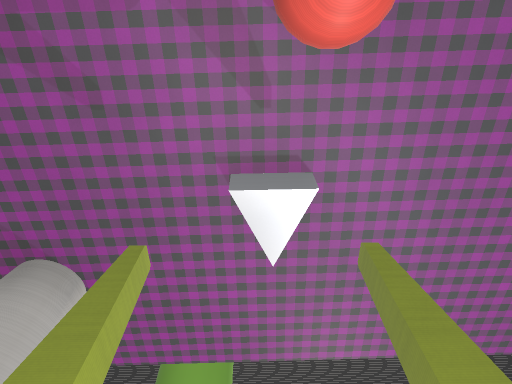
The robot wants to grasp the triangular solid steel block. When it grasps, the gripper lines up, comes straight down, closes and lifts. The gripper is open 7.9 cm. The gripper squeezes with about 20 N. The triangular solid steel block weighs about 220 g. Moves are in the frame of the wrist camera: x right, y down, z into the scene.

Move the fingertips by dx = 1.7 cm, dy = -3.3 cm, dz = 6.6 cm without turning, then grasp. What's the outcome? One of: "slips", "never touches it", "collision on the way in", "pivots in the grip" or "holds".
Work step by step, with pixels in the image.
Open fingertips: [215, 176] and [350, 175]
Their height above the table: 0.5 cm
Way in: clear.
The fingers overlap it by 1.7 cm from their tips.
Width at the pads: 4.8 cm
Once gripped, the pads press on it head-on.
Weight: about 220 g
Center of mass: [272, 207], 1.7 cm horizontally from the middle of where it's gripped
The pads can hold that.
Answer: holds

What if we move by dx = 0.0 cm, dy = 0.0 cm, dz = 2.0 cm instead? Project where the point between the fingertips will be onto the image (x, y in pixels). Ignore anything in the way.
[254, 244]

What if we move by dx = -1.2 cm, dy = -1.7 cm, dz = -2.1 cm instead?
[214, 213]

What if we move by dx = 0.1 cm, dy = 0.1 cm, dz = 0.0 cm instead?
[257, 255]

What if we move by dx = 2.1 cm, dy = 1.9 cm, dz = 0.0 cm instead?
[310, 305]

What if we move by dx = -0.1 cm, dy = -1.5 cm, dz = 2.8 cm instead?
[252, 208]

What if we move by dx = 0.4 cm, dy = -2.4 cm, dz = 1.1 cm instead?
[265, 190]

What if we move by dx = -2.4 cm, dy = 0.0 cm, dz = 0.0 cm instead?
[190, 253]

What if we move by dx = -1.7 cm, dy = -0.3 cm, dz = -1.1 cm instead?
[205, 250]
